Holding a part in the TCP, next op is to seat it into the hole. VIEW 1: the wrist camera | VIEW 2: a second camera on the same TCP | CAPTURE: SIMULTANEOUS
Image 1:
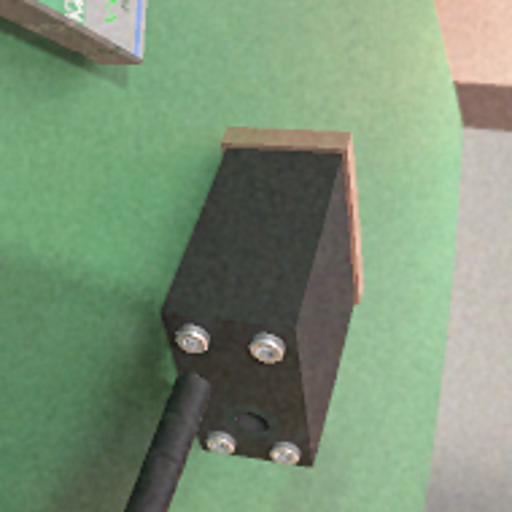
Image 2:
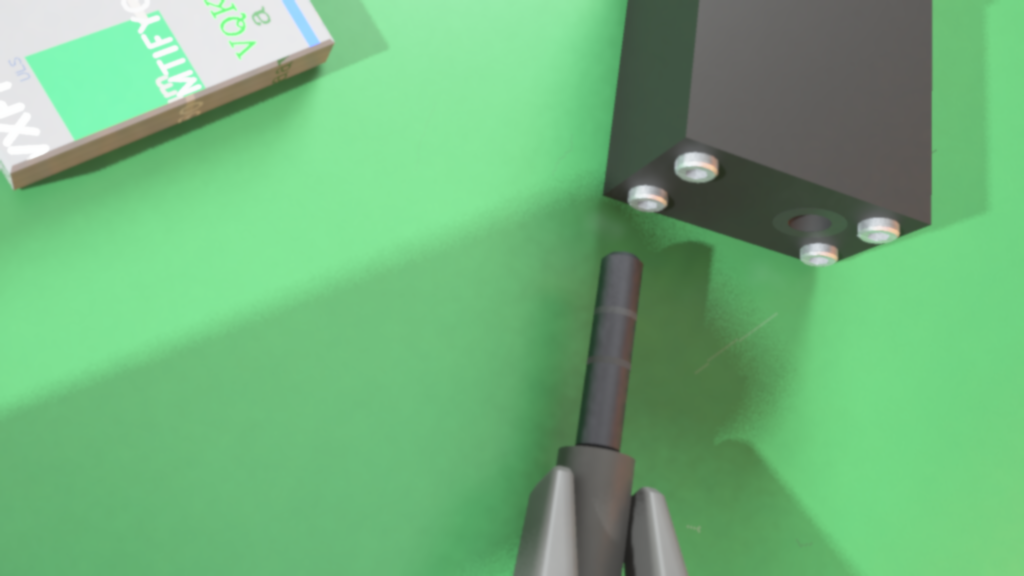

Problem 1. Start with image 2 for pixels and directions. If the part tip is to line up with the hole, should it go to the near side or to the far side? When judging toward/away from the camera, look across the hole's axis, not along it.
Far side
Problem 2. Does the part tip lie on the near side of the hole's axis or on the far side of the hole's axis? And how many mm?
Near side, 15.4 mm
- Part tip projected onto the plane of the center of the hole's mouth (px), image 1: (218, 316)
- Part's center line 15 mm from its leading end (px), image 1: (167, 454)
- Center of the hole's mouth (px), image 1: (252, 422)
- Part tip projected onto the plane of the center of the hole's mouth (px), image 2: (633, 170)
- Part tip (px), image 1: (194, 381)
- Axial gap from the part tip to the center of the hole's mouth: 14.5 mm
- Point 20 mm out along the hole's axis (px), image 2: (803, 339)
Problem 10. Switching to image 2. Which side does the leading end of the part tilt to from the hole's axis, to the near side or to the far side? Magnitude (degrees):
Far side, 1 degree
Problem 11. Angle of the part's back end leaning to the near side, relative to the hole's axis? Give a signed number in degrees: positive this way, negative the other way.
+1
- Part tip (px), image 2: (622, 257)
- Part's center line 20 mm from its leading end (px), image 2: (605, 385)
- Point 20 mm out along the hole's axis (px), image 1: (225, 506)
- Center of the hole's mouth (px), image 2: (809, 223)
